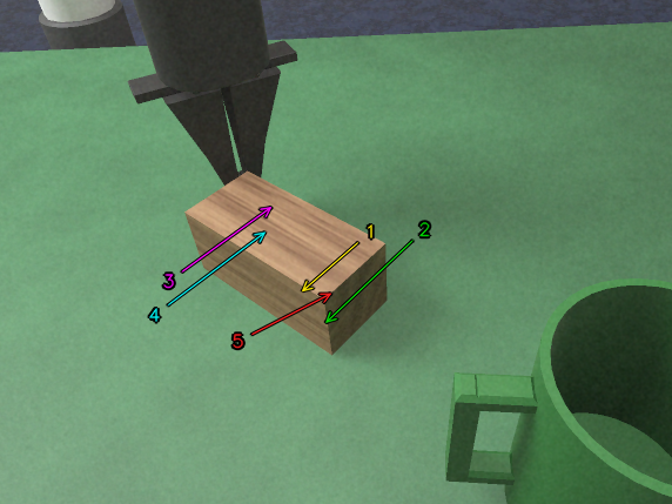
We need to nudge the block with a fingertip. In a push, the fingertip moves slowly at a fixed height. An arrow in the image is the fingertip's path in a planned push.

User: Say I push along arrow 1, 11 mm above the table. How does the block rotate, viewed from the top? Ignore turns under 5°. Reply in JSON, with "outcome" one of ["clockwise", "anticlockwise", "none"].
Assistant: {"outcome": "clockwise"}
